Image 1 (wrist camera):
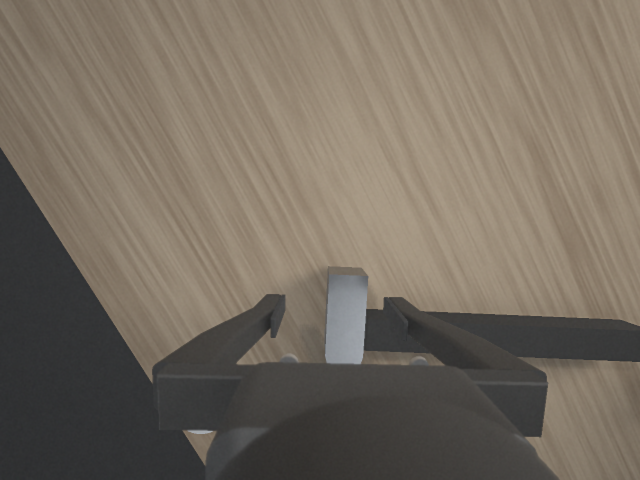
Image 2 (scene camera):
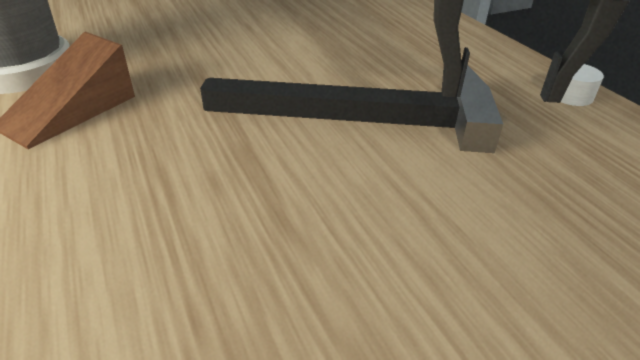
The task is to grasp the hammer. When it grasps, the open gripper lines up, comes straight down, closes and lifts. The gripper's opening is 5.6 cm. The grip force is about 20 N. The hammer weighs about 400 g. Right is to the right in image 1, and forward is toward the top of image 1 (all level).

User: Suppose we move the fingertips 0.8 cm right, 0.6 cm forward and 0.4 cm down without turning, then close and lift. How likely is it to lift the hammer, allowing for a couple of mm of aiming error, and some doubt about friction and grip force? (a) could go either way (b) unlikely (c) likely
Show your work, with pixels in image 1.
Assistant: Open fingertips: (299, 289) and (394, 292)
Their height above the table: 3.5 cm
Way in: clear.
Between the pads: nothing. They close 1.0 cm short of it.
Answer: b

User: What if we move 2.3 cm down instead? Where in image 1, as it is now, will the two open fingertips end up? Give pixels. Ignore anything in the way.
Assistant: (290, 290) and (374, 291)

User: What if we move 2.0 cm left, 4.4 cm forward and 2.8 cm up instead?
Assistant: (230, 229) and (357, 232)

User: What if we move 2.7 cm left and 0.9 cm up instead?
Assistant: (232, 308) and (336, 310)
